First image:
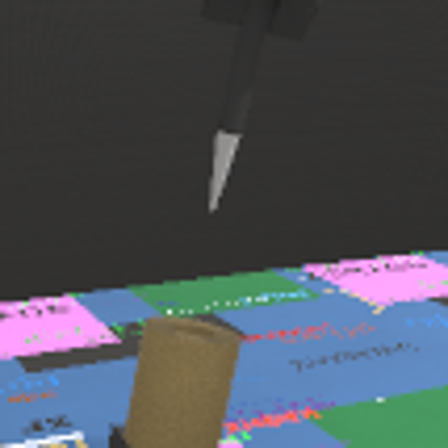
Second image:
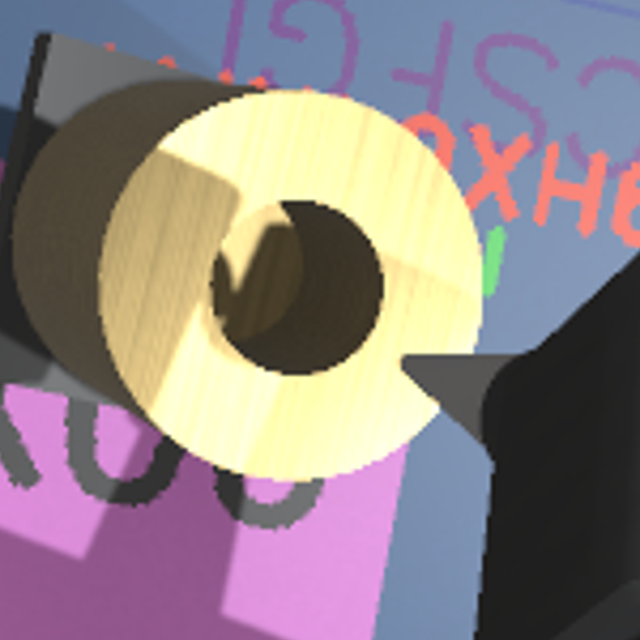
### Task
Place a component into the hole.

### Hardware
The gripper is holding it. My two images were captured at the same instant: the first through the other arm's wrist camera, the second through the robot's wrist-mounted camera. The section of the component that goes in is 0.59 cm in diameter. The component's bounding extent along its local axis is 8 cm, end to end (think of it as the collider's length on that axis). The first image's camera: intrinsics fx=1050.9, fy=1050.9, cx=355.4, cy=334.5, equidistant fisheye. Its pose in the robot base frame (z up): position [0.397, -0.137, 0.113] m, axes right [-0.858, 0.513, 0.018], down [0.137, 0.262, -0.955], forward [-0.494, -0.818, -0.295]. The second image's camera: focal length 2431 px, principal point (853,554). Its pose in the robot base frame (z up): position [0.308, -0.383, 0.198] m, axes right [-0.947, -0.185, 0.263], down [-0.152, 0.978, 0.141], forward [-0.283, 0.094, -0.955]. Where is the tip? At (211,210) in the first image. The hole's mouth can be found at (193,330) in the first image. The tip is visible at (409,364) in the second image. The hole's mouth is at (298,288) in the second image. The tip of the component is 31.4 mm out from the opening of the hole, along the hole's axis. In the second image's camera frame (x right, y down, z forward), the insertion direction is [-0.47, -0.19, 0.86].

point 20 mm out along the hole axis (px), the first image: (209,254)
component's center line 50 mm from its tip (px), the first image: (255,14)
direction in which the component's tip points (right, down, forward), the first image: [-0.23, 0.96, 0.19]
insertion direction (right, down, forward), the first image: [-0.23, 0.96, 0.19]
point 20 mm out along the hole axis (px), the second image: (392,321)
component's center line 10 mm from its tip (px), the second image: (471,388)
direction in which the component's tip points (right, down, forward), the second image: [-0.47, -0.19, 0.86]
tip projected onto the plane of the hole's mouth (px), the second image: (257,304)
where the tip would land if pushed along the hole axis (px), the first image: (186,330)
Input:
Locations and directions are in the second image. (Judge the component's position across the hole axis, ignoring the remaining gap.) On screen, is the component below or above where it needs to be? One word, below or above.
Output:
below
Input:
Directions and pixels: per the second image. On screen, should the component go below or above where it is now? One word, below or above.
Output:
above
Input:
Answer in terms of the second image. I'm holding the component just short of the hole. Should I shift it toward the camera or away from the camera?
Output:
I should shift it away from the camera.
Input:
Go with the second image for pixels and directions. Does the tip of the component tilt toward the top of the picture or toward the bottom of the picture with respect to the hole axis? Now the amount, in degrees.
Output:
0 degrees
